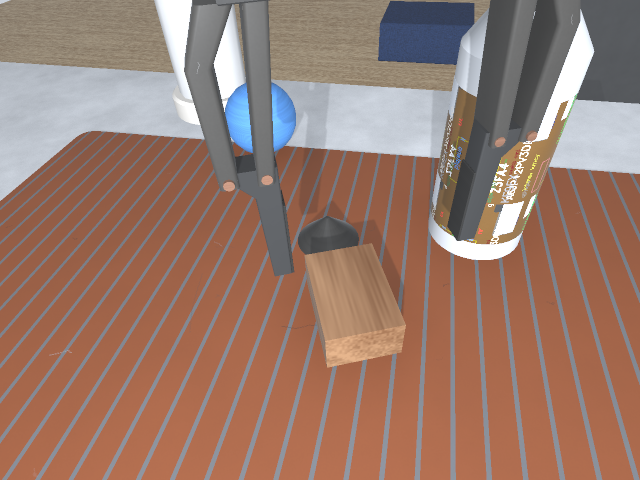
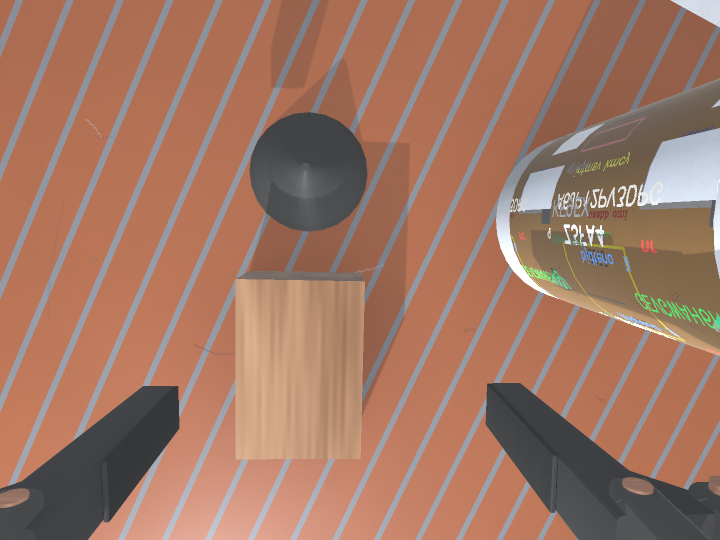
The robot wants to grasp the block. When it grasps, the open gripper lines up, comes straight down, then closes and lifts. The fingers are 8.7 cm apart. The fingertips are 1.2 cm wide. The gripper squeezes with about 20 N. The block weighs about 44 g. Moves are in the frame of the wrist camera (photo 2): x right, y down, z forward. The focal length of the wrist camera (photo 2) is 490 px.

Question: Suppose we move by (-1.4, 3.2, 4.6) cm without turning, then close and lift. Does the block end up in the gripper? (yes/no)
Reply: no

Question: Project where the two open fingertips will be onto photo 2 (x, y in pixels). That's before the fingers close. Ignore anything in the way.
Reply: (186, 457) and (417, 454)

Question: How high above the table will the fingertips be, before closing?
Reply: 1.3 cm

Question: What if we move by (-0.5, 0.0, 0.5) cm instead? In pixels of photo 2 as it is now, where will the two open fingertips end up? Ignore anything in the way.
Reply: (166, 402) and (463, 399)
